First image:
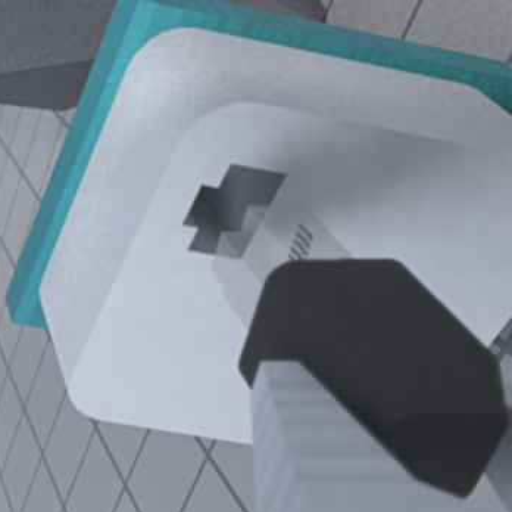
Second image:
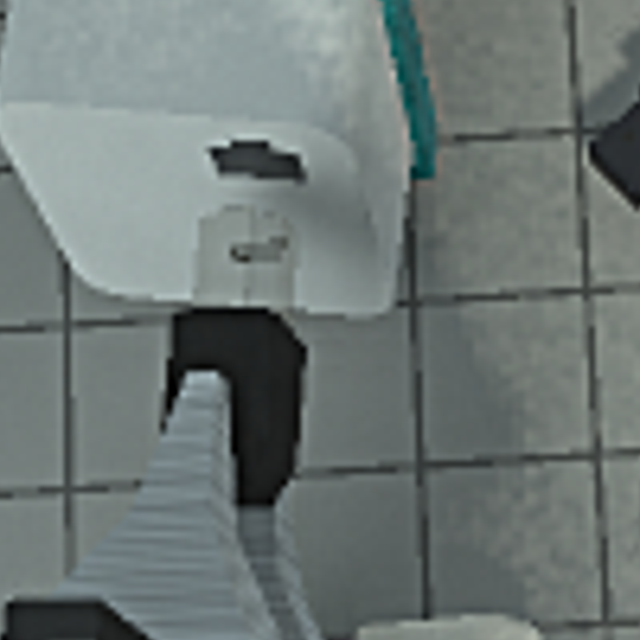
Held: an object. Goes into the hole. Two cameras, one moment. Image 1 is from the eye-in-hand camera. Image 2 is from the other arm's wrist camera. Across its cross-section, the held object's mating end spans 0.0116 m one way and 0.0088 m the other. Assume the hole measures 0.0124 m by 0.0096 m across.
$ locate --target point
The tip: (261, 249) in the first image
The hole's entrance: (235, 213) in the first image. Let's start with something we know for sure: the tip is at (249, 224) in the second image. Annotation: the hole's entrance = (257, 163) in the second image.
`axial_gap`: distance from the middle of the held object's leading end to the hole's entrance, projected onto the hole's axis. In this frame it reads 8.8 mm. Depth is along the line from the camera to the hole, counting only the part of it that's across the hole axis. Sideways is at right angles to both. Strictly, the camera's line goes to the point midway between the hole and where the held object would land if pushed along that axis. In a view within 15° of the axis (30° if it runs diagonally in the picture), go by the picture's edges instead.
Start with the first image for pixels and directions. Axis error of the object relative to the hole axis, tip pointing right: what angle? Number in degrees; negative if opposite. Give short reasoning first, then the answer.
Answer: Tip at (261, 249)
30 mm back along its center line: (386, 405)
If it were straight, that would be at (368, 413)
The difference has a component of 20.3 px right
At about 11.74 px/mm, that's 20.3 / 11.74 = 1.7 mm
Its tail end leans asin(1.7 / 30) = 3° that way, so its tip points left
Final answer: -3
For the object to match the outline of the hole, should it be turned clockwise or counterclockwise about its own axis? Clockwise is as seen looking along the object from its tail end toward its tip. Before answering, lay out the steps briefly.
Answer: Across its tip, its midline runs from (247, 291) to (275, 204)
Matched to the hole, that would run from (239, 291) to (284, 205)
So it's rolled about 11° counterclockwise
Final answer: Clockwise
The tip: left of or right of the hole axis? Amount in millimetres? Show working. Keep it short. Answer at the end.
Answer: Tip at (261, 249), hole at (235, 213)
Gap along the axis ≈ 8.8 mm
Pushed straight in, it lands at (237, 212)
Its miss has a component of 1.6 px right
Scale that way ≈ 8.81 px/mm
Offset = 1.6 / 8.81 = 0.2 mm
Final answer: Right, 0.2 mm
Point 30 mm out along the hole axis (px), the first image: (329, 358)
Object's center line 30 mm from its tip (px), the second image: (231, 436)
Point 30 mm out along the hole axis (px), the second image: (227, 369)
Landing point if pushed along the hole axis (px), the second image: (258, 164)
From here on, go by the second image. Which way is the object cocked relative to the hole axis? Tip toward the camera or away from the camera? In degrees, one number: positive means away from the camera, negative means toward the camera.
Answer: -2
